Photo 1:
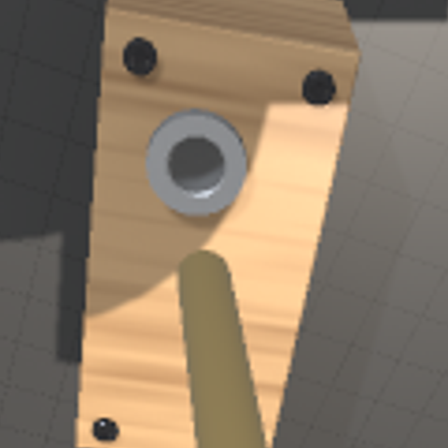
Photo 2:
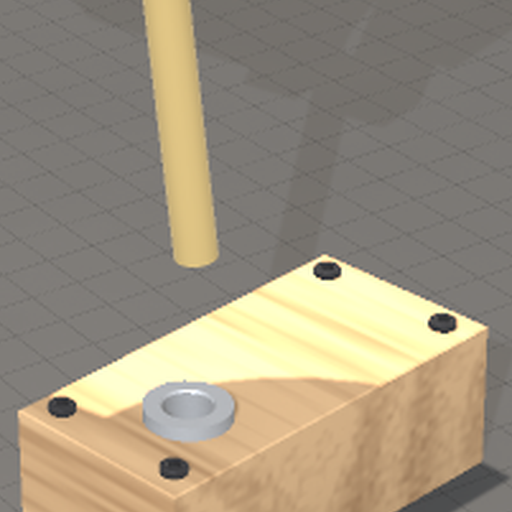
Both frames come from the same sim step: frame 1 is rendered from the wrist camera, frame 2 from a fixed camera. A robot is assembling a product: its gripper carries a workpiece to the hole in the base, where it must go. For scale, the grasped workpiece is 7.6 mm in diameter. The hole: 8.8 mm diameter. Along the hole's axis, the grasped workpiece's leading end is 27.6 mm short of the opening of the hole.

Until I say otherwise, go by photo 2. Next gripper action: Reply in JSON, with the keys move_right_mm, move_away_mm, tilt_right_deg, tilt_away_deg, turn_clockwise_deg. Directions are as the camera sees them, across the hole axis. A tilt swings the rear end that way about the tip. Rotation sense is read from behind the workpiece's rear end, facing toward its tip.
{"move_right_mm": -1.7, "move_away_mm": -4.0, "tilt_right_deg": 5, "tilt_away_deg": 1, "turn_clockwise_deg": 0}
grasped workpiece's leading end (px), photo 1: [203, 276]
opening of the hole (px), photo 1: [196, 167]
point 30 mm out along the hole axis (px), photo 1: [196, 255]
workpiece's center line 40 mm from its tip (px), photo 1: [228, 428]
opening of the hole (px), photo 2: [187, 404]
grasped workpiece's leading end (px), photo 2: [196, 256]
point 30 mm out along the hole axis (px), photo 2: [186, 255]
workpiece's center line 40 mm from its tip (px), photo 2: [172, 49]
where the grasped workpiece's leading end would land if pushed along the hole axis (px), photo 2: [197, 391]
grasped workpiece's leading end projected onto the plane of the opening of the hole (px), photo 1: [203, 193]
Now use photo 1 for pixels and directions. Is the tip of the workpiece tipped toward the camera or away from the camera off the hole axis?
away
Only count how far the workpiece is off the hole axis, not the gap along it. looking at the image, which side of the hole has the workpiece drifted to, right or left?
right
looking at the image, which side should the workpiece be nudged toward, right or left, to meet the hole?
left
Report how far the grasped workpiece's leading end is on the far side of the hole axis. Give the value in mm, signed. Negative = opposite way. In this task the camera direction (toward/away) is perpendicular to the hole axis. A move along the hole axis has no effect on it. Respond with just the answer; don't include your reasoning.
4
